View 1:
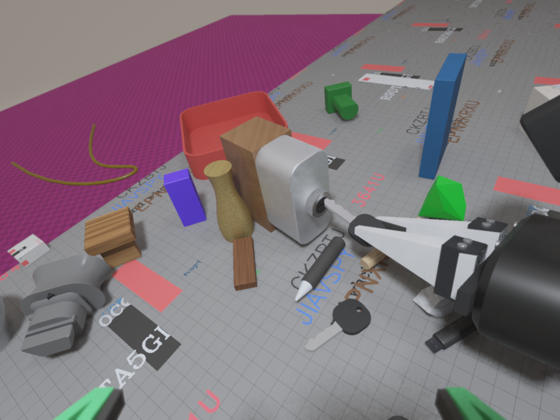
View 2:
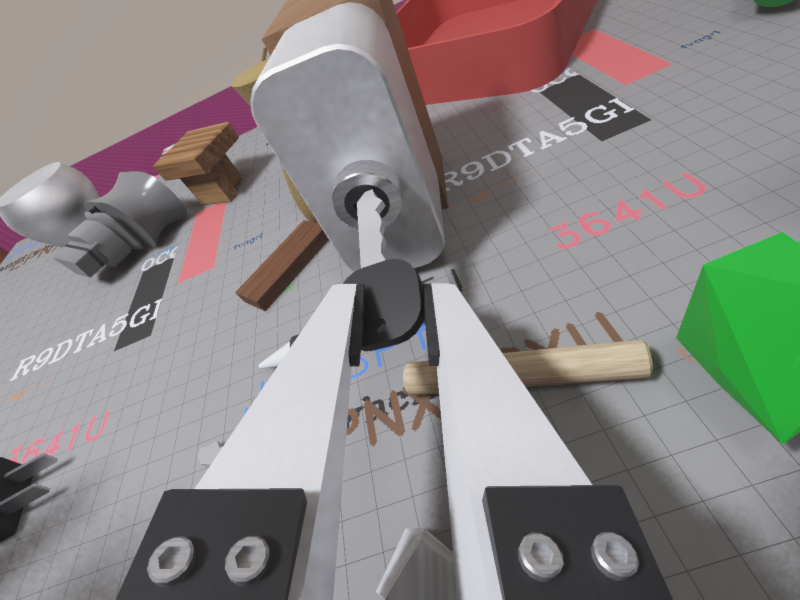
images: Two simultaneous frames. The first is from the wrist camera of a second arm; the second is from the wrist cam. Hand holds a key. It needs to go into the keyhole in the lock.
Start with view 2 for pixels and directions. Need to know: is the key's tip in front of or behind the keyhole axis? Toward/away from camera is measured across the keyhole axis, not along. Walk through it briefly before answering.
View 2: tip at [370, 193], keyhole at [367, 204]
View 1: tip at [325, 199], keyhole at [322, 205]
Let g be the gap along the axis, d the offset away from view 2's camera, and s the offset to the right in view 2
s ≈ 0.8 mm
In view 2 it looks -3.3 mm out along the axis: 0.58 g + 0.81 d = -3.3
In view 1 it looks 0.2 mm out along the axis: 0.85 g + 0.22 d + 0.48 s = 0.2
Solving: g = 1.0 mm, d = -4.8 mm
Answer: in front
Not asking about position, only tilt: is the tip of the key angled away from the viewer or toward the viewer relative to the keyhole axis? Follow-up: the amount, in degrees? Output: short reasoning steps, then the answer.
Tip at [370, 193]
50 mm back along its center line: [383, 343]
If it were straight, that would be at [360, 321]
The difference has a component of 24.8 px away from the viewer
At about 2.56 px/mm, that's 24.8 / 2.56 = 9.7 mm
Its rear end leans asin(9.7 / 50) = 11° that way, so its tip points toward the viewer
Answer: toward, 11°
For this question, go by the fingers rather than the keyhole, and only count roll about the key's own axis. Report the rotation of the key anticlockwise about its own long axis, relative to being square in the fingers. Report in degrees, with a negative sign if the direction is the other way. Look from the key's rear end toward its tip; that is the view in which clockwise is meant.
23
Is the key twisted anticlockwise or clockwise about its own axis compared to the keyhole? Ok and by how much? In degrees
anticlockwise, 3°
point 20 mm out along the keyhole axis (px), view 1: [342, 216]
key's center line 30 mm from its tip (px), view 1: [356, 222]
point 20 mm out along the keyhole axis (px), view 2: [363, 246]
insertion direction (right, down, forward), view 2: [0.00, -0.75, 0.66]
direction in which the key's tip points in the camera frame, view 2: [-0.10, -0.87, 0.49]
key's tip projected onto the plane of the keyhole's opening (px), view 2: [370, 191]
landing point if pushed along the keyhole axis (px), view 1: [324, 199]
